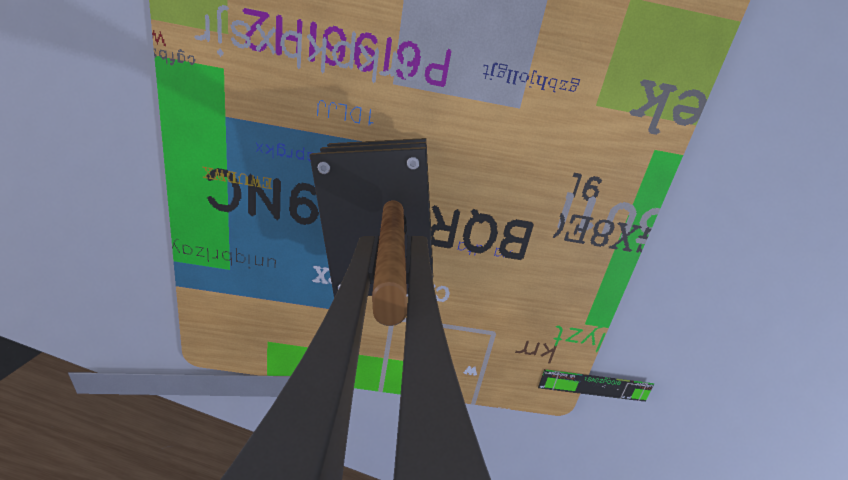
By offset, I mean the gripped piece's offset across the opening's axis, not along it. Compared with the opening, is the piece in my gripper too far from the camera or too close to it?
It's too close to the camera.
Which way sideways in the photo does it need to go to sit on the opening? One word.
right
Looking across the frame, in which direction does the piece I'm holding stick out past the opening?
To the left.
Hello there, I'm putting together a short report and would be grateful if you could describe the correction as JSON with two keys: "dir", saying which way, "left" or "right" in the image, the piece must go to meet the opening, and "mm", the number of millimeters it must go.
{"dir": "right", "mm": 2}
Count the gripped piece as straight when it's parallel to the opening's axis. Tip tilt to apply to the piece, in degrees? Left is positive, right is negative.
-4.1°
